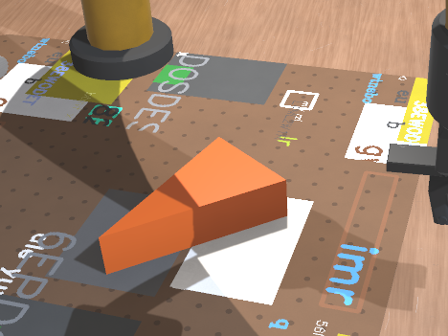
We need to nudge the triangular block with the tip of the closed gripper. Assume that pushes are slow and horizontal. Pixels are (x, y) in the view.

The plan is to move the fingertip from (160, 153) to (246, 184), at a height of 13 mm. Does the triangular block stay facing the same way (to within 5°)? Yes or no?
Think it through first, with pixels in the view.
In the view, it goes mostly right.
The center of mass is at (206, 200).
The push's line passes above the center of mass.
Pushing right, above the center of mass, turns it clockwise.
Answer: No
